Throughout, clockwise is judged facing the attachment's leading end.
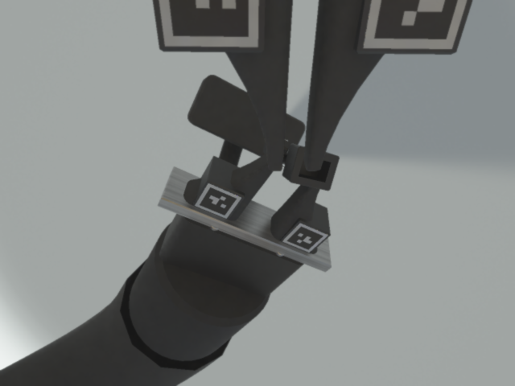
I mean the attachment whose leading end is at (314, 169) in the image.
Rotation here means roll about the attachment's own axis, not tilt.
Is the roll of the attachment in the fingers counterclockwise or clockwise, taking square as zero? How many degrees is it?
Counterclockwise, 12 deg
